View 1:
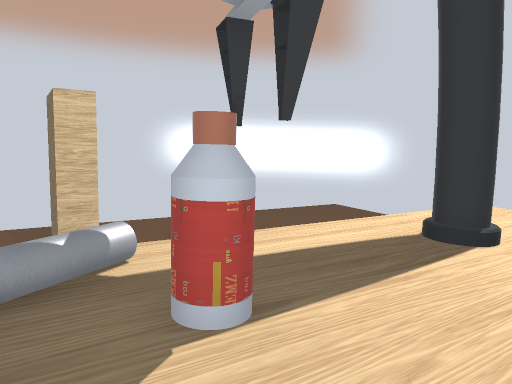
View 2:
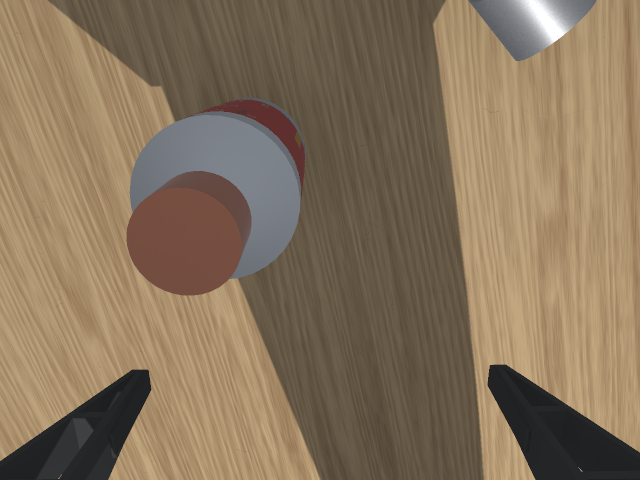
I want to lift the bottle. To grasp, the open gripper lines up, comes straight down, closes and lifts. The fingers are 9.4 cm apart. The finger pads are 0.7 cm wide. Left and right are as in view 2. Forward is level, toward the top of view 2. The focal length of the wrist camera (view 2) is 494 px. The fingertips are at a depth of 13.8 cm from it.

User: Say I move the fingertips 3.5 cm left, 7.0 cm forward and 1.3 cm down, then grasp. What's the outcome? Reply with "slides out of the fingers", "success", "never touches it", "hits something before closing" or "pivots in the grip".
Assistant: never touches it

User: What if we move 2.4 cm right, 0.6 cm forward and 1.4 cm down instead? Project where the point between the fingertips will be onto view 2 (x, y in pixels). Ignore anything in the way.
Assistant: [399, 332]

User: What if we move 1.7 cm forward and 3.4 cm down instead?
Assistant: [318, 273]

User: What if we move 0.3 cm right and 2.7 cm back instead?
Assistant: [330, 453]

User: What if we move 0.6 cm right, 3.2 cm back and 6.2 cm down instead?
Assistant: [331, 355]
